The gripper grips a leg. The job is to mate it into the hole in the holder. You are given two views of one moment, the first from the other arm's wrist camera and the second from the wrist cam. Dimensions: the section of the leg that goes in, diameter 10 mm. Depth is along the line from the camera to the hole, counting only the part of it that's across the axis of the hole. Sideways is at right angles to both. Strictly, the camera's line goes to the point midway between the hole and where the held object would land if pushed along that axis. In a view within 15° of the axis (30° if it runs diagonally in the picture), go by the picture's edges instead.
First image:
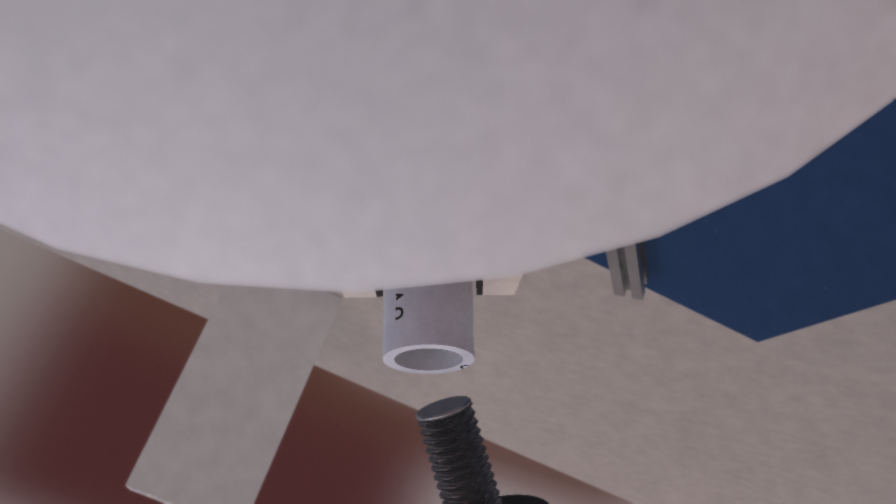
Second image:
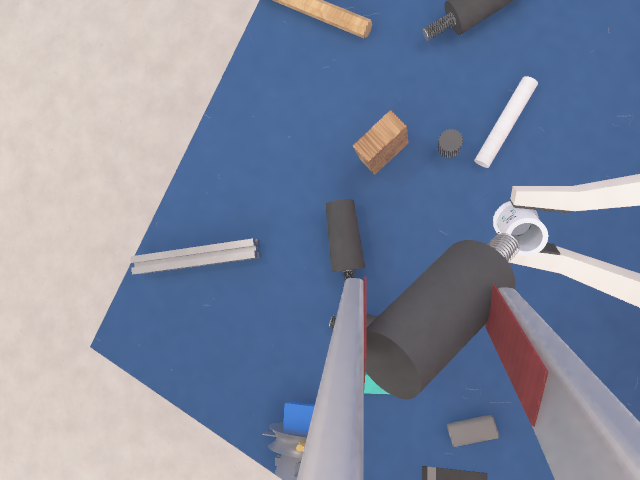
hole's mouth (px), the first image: (428, 359)
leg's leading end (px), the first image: (442, 405)
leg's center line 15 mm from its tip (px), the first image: (468, 490)
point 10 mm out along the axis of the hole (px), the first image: (428, 421)
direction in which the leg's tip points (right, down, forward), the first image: [-0.29, -0.96, -0.08]
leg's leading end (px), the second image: (506, 244)
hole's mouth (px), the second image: (526, 237)
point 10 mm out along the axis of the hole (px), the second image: (531, 245)
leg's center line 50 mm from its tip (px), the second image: (432, 318)
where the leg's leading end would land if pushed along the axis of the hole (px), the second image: (504, 240)
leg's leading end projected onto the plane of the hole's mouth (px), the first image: (442, 373)
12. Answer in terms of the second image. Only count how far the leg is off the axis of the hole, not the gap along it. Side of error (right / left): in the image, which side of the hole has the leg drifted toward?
Left
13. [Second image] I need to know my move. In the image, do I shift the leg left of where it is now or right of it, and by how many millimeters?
Right of it, 7 mm
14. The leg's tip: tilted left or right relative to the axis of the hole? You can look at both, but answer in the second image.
right
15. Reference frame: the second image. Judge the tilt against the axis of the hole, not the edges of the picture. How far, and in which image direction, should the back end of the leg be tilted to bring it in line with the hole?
33.4° to the right
